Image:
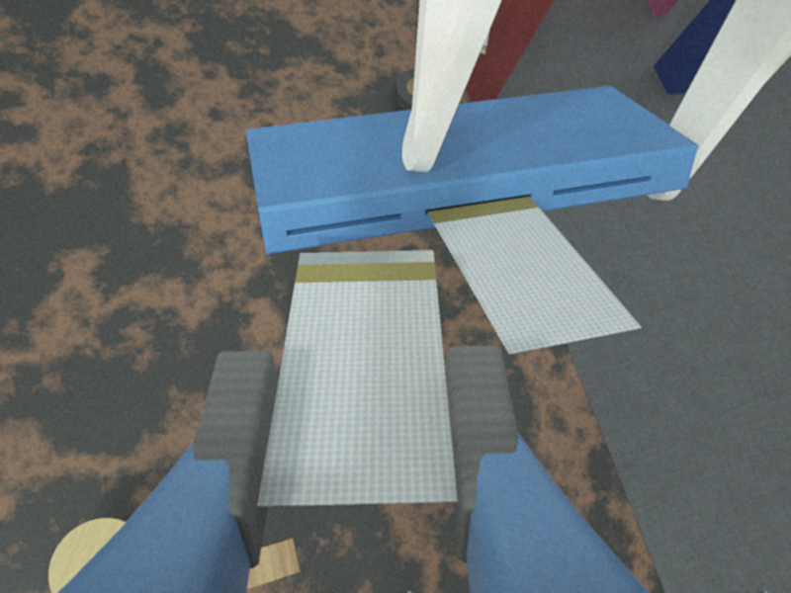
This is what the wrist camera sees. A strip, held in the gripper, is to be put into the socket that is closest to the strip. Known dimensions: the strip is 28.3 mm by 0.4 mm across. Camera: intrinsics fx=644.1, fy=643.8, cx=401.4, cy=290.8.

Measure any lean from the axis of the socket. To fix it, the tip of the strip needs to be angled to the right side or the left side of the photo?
It needs to be angled to the left side.
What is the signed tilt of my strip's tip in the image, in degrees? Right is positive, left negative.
14°
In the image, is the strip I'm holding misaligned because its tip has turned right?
Yes
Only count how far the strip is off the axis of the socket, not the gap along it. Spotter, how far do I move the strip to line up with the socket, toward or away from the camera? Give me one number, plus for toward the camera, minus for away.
-9 mm
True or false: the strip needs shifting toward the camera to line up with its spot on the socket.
False
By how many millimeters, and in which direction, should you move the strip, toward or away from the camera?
9 mm away from the camera
